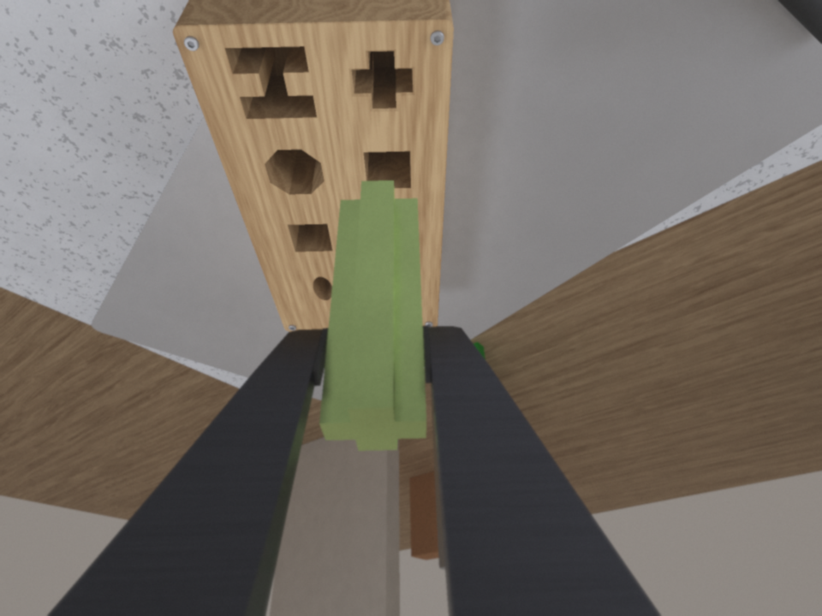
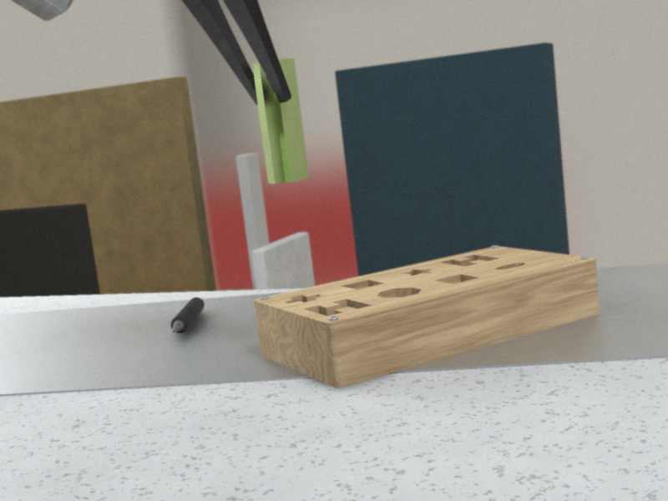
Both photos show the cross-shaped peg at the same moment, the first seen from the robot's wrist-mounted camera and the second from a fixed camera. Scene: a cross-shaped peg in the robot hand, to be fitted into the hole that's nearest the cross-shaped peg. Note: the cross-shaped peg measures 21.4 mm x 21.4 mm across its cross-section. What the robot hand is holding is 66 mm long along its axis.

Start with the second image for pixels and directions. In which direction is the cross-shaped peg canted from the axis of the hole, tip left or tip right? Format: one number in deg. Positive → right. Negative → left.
0

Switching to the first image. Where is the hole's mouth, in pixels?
(382, 82)

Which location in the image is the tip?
(379, 210)

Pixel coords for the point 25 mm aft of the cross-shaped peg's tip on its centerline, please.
(378, 277)

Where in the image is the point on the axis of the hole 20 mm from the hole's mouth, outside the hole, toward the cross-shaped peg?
(382, 114)

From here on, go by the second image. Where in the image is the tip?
(288, 180)

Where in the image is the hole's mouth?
(303, 298)

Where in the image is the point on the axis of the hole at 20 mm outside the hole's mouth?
(299, 263)

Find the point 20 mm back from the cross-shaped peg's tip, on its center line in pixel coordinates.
(284, 145)

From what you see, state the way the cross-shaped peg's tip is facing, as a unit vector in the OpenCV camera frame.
[0.12, 0.98, 0.16]

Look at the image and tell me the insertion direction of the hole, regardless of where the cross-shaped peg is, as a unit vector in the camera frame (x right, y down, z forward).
[0.12, 0.98, 0.15]

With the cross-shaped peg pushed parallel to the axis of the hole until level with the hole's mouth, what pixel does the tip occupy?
(303, 298)

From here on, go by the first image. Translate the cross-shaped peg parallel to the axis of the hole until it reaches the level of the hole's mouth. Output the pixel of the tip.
(382, 82)
